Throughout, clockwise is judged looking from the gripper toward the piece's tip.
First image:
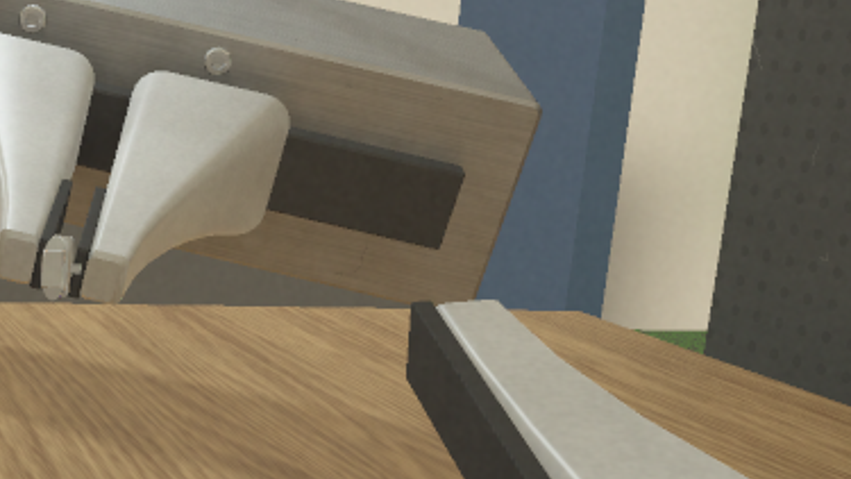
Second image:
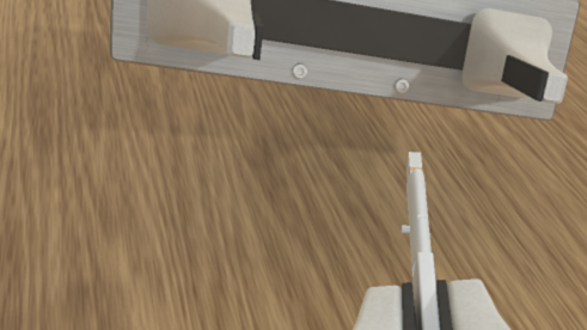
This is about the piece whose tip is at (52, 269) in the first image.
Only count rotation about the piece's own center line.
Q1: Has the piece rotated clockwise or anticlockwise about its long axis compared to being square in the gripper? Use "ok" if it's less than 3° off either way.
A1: clockwise
